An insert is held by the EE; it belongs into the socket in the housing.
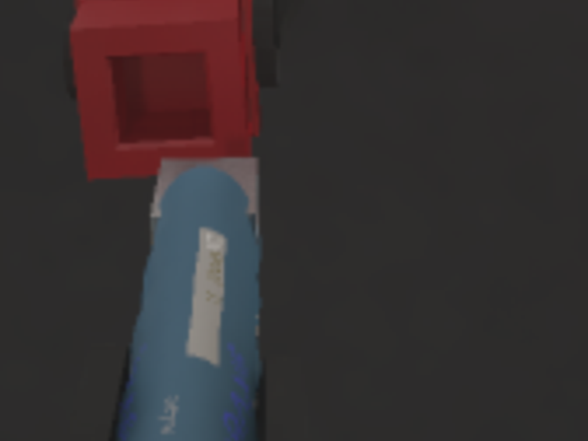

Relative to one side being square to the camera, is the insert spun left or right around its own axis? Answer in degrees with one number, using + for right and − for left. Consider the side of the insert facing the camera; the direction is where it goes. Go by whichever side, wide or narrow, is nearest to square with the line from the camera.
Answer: -7

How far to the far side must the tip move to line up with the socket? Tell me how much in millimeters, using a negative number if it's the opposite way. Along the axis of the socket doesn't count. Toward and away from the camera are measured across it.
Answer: -2.3

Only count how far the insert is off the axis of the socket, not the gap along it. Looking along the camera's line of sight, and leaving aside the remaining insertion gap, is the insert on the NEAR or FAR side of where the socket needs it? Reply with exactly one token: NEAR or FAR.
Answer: FAR

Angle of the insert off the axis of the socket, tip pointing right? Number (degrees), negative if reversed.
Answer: 0

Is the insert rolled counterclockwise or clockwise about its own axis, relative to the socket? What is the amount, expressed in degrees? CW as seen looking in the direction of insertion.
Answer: 2° clockwise

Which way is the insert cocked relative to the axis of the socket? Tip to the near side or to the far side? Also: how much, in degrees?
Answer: 0°

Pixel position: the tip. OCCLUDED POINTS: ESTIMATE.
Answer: (211, 198)

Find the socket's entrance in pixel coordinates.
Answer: (160, 101)

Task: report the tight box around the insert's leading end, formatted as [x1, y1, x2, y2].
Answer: [164, 157, 256, 238]

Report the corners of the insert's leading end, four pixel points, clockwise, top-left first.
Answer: (164, 159), (254, 157), (256, 236), (168, 238)

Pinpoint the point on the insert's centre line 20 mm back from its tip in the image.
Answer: (202, 295)

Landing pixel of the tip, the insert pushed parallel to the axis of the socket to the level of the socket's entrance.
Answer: (218, 123)

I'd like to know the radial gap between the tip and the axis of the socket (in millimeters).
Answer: 9.5
